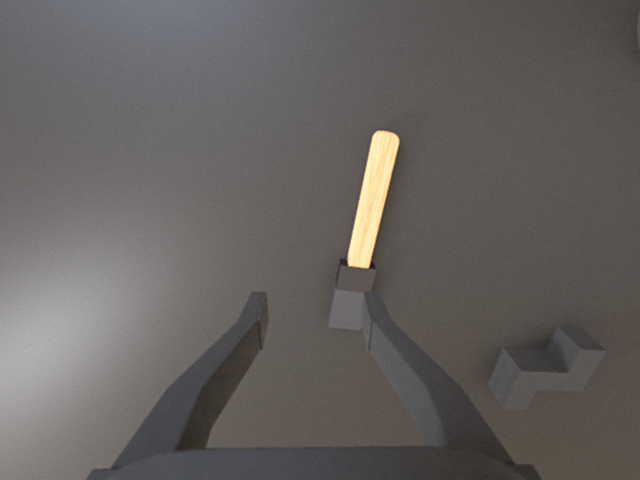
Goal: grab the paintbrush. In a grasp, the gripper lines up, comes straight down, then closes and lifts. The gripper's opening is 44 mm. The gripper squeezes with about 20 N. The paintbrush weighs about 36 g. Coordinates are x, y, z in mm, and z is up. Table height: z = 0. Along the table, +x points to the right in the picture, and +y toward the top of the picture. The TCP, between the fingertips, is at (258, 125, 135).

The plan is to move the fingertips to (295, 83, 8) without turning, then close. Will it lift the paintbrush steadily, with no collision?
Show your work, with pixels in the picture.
Open fingertips: (331, 256) and (380, 256)
Their height above the table: 8 mm
Way in: clear.
The fingers overlap it by 5 mm from their tips.
Width at the pads: 27 mm
Once gripped, the pads press on it about 5° from head-on.
Weight: about 36 g
Center of mass: (359, 254), 3 mm horizontally from the middle of where it's gripped
The pads can hold that.
Answer: Yes

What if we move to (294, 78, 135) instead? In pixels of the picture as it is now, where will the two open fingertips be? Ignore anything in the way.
(340, 377) and (422, 377)

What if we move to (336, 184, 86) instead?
(419, 157) and (501, 158)

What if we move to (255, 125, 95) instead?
(271, 264) and (347, 264)

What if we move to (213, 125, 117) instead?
(185, 286) and (270, 286)

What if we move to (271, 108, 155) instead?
(292, 367) and (394, 367)

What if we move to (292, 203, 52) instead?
(333, 115) and (406, 116)

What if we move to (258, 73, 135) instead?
(273, 384) and (355, 383)

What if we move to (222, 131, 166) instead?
(154, 345) and (275, 344)
